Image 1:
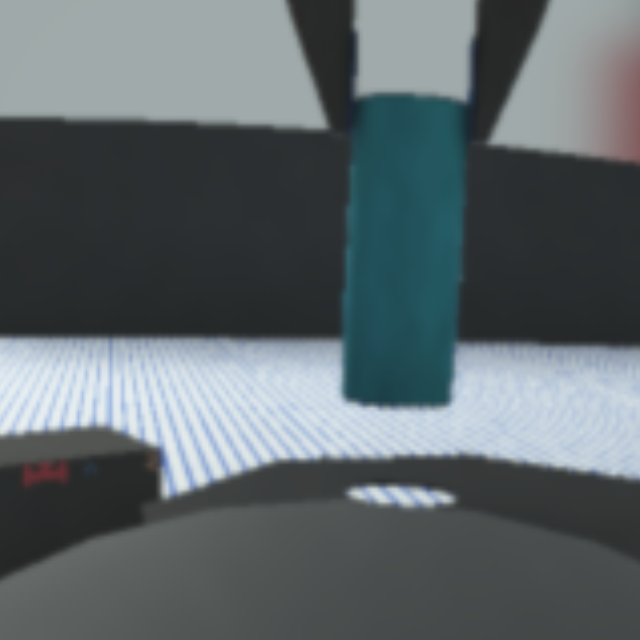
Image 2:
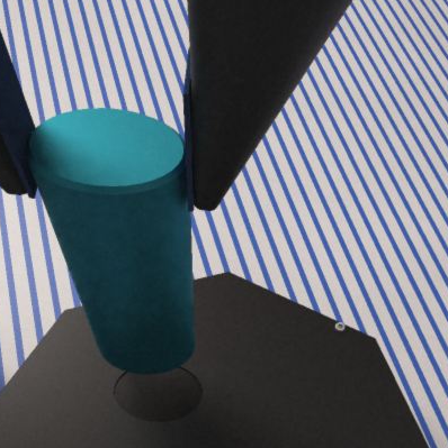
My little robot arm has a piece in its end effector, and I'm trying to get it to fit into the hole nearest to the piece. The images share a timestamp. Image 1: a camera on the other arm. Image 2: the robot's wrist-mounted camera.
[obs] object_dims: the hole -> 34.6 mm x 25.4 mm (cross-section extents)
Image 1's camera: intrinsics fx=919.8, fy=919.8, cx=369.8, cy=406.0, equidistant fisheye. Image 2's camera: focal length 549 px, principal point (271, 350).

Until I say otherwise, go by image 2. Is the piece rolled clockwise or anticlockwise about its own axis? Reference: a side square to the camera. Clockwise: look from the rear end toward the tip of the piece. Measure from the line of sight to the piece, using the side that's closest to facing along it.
clockwise

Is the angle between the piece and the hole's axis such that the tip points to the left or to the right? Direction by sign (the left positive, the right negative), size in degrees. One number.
0

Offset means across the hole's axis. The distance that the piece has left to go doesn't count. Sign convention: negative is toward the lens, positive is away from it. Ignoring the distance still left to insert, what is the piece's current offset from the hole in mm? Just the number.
7.8

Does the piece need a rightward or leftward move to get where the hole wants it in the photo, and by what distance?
Rightward, 0.8 mm

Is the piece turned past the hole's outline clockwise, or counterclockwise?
counterclockwise
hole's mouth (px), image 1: (400, 492)
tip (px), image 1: (396, 402)
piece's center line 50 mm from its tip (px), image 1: (404, 236)
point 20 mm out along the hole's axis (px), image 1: (404, 427)
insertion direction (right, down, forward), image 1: [-0.05, 0.98, 0.17]
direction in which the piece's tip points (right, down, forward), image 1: [-0.05, 0.98, 0.17]
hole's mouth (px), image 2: (158, 391)
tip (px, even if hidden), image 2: (147, 344)
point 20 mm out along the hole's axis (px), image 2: (154, 370)
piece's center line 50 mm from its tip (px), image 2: (130, 261)
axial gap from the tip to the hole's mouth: 26.2 mm
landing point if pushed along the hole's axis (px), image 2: (153, 374)
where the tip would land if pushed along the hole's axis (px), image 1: (391, 486)
